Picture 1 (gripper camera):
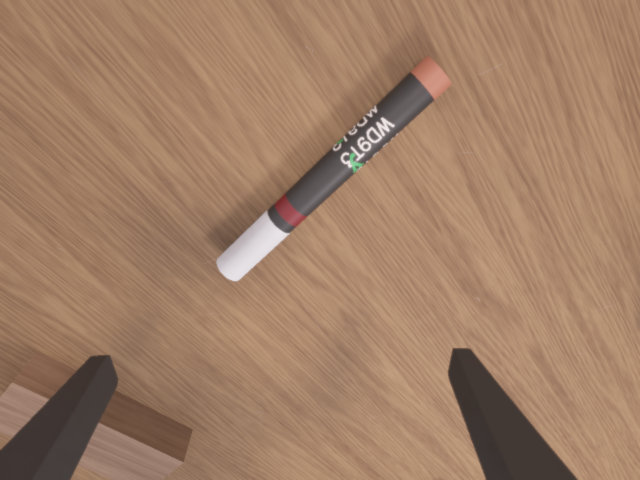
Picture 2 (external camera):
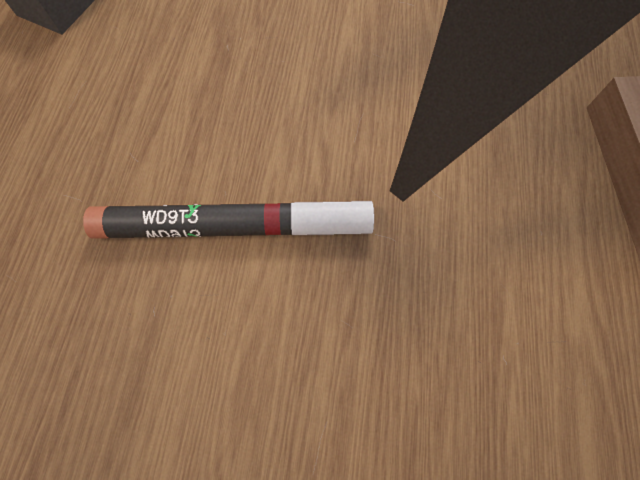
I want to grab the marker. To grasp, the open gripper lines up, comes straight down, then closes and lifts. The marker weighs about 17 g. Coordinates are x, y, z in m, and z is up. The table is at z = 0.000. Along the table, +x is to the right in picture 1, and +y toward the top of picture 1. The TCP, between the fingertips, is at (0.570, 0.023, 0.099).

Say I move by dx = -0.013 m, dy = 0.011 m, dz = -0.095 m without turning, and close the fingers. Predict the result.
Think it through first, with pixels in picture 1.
Open fingertips: (160, 208) and (371, 205)
Their height above the table: 0.004 m
Way in: clear.
The fingers overlap it by 0.012 m from their tips.
Width at the pads: 0.038 m
Once gripped, the pads press on it head-on.
Weight: about 17 g
Center of mass: (321, 181), 0.023 m horizontally from the middle of where it's gripped
The pads can hold that.
Answer: It's held firmly, and lifts cleanly.
